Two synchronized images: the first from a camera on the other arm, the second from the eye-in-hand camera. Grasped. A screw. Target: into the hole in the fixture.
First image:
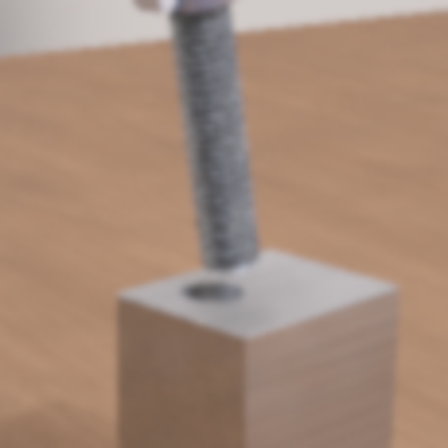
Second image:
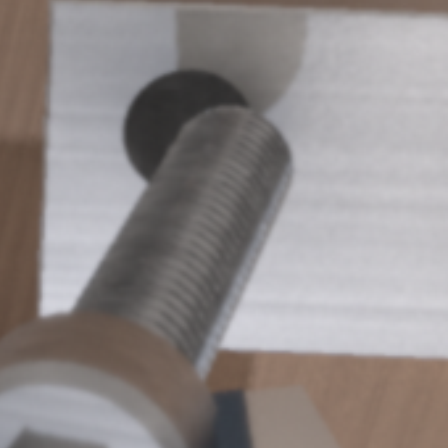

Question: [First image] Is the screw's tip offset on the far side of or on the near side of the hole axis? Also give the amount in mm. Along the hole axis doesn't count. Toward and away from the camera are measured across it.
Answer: Far side, 2.1 mm
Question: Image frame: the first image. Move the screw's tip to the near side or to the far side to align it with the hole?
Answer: Near side
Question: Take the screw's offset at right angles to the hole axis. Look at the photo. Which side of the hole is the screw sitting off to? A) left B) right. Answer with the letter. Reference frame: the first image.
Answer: B
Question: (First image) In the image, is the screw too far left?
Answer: No
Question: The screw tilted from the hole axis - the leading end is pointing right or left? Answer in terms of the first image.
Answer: Right
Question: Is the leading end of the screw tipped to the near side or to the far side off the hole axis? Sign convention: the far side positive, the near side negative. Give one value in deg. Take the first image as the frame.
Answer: 13.0
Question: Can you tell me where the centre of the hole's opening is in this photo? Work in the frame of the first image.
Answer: [212, 292]
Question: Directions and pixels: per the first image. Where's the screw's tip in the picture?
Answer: [231, 260]
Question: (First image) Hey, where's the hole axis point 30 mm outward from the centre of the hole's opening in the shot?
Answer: [214, 141]
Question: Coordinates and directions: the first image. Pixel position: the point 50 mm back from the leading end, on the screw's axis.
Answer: [200, 20]
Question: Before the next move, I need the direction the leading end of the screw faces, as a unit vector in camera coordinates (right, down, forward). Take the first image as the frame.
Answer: [0.13, 0.83, 0.54]
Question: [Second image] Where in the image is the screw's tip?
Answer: [233, 163]
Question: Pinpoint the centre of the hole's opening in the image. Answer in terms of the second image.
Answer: [188, 133]
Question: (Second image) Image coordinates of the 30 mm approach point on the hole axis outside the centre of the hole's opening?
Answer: [207, 235]
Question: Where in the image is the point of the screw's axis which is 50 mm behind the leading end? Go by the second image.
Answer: [111, 395]
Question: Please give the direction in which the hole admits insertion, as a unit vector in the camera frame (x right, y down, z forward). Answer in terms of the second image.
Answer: [0.03, -0.34, 0.94]
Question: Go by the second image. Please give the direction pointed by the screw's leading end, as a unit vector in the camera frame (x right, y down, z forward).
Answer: [0.28, -0.38, 0.88]
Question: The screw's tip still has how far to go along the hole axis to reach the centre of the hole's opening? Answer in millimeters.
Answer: 5.9 mm
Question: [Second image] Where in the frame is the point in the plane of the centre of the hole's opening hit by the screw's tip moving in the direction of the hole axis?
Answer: [228, 145]
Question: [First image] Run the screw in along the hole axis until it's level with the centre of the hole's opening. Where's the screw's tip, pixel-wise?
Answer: [230, 288]
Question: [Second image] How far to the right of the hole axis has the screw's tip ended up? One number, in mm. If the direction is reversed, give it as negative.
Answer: 3.5
